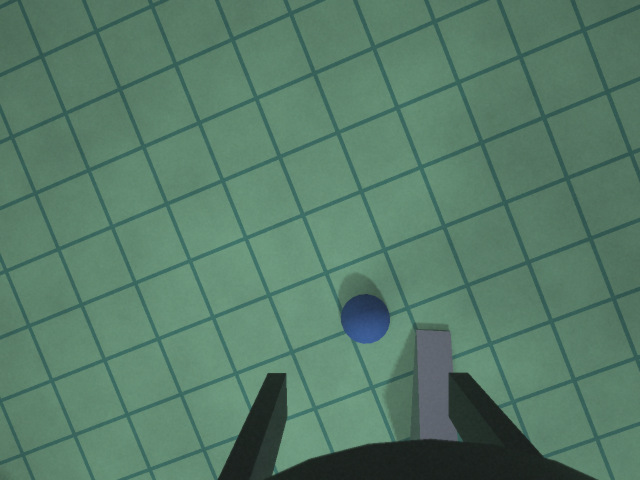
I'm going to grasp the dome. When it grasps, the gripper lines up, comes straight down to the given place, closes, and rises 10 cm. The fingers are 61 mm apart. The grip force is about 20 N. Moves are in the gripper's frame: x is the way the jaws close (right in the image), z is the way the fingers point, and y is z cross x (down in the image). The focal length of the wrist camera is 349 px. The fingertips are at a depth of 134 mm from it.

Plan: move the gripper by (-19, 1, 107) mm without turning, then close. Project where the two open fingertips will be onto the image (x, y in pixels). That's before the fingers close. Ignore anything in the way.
(281, 320) and (369, 319)

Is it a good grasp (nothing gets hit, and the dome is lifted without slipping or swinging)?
No.

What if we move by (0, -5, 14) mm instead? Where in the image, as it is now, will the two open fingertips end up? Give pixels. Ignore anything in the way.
(291, 366) and (436, 365)

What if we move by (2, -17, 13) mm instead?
(295, 338) and (441, 337)

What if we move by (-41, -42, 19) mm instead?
(198, 279) and (336, 276)

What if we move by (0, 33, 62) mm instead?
(304, 398) and (412, 398)
